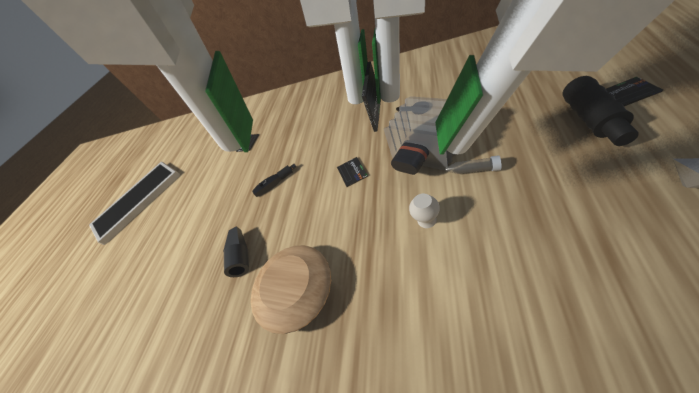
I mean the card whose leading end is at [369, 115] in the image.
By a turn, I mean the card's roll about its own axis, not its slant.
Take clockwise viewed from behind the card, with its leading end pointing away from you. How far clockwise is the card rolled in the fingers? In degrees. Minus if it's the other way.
10.3

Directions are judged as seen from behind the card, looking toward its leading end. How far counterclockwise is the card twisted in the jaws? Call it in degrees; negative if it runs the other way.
-10.3

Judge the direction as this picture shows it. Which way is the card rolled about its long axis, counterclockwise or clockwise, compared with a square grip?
Counterclockwise
